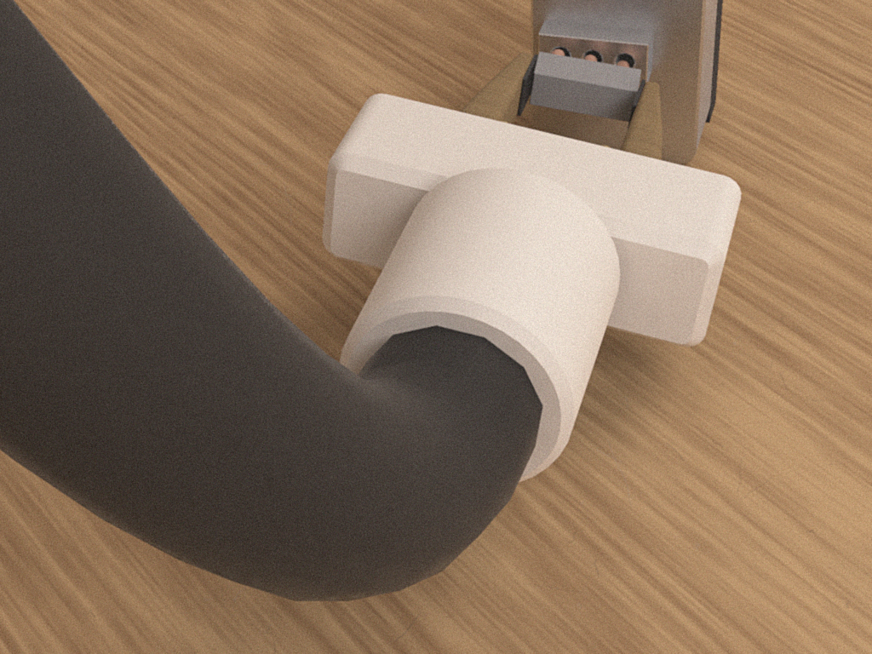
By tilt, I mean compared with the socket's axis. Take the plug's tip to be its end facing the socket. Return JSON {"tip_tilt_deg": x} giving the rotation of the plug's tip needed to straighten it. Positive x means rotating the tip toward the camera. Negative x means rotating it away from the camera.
{"tip_tilt_deg": 2}
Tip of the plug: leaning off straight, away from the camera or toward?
Away
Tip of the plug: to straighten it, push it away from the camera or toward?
Toward
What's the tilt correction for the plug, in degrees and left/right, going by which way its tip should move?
6° right
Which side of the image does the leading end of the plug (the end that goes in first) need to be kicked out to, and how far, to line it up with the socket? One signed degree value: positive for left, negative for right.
-6°
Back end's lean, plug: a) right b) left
a
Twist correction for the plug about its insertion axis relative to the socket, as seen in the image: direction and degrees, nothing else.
counterclockwise 8°
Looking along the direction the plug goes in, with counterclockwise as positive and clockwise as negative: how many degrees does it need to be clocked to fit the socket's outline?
8°
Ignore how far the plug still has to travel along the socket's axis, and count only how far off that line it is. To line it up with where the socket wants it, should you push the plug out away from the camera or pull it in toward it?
Push out
